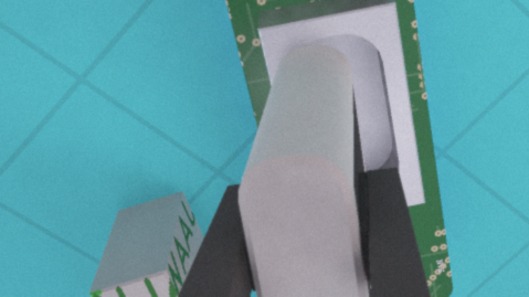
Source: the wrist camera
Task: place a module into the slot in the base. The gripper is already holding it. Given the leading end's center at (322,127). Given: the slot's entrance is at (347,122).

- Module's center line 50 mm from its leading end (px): (308,278)
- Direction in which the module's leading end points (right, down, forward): [0.02, -0.25, 0.97]
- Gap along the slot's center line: 2.4 mm
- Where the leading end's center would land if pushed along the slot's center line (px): (322,122)
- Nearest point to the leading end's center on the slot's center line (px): (348,128)

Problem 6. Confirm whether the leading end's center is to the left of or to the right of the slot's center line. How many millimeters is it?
Left, 5.7 mm

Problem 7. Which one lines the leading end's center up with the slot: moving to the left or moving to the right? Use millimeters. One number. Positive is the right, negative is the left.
5.7

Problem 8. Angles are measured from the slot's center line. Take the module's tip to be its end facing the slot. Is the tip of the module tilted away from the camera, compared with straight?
Yes

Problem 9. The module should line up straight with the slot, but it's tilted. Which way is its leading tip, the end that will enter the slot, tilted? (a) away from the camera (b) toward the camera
a

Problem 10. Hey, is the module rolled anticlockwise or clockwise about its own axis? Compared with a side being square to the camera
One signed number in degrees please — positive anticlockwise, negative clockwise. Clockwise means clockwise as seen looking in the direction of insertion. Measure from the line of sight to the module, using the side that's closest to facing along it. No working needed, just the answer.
13

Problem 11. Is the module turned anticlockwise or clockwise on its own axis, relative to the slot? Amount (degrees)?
Clockwise, 2 deg

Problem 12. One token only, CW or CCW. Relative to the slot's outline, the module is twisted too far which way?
CW

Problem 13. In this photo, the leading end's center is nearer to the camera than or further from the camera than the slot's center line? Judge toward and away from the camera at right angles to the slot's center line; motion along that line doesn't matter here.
Nearer

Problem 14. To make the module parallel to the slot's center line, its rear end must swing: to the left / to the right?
Right
